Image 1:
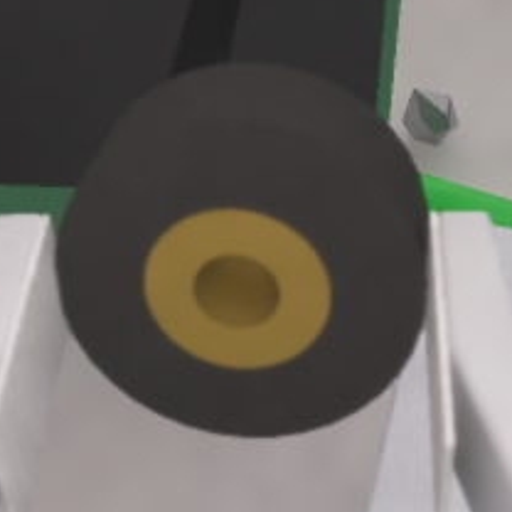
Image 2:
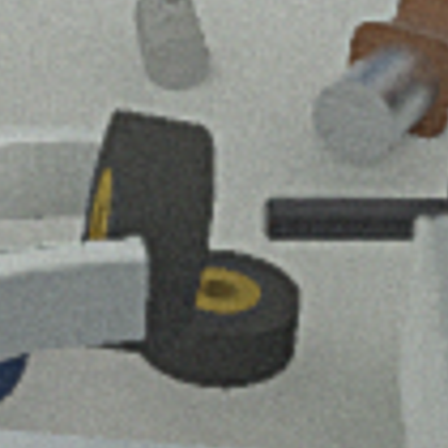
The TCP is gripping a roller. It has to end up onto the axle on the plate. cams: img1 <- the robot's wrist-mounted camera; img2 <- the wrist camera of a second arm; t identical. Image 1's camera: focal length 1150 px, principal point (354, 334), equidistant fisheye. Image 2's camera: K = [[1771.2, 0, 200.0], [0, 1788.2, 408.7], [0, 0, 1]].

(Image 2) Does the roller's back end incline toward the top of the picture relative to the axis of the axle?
Yes
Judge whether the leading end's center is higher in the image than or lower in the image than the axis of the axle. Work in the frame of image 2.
Lower
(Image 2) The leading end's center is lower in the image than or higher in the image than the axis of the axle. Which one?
Lower
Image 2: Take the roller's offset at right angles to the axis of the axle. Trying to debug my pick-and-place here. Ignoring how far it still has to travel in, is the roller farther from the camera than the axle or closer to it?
Closer
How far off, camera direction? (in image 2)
10 mm too close to the camera.
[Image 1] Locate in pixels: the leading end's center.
(257, 219)
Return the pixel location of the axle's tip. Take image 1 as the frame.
(180, 148)
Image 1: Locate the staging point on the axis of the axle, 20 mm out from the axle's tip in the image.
(155, 257)
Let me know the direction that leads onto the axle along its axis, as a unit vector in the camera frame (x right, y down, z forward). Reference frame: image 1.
[0.02, -0.70, 0.72]
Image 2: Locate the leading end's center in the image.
(187, 242)
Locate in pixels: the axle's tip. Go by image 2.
(265, 218)
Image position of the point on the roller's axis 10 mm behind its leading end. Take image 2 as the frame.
(125, 231)
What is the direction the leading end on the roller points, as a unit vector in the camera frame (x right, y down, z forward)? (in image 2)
[0.97, 0.15, 0.20]
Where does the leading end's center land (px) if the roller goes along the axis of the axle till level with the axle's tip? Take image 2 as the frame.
(278, 242)
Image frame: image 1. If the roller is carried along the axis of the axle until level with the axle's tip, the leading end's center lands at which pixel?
(267, 141)
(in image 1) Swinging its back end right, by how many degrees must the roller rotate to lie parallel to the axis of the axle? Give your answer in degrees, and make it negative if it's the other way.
+5
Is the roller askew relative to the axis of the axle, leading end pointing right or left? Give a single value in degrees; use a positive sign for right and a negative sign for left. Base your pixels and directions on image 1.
+5
